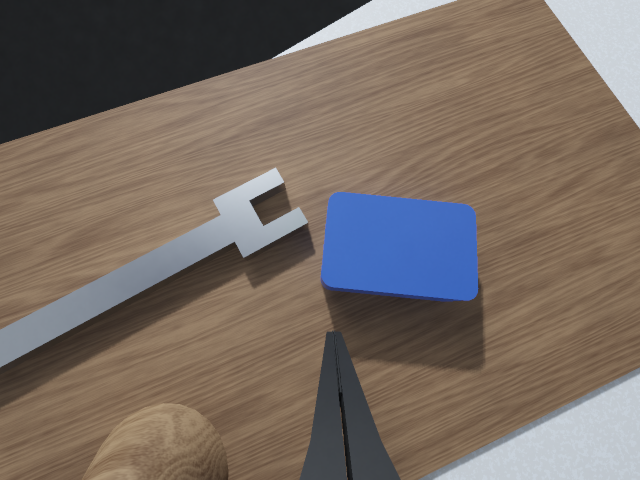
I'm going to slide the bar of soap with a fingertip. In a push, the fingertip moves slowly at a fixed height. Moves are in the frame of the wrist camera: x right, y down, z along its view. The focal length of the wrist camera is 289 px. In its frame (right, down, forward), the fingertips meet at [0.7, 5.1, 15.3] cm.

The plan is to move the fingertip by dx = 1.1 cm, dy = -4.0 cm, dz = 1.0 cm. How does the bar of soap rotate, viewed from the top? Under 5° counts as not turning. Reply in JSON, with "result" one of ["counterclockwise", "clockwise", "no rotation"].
{"result": "clockwise"}

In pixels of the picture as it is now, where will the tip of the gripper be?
[352, 259]

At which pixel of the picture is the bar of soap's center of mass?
[394, 248]

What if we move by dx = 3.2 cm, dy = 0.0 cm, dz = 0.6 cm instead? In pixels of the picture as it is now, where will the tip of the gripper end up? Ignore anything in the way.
[392, 333]

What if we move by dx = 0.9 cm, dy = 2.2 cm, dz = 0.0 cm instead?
[350, 377]
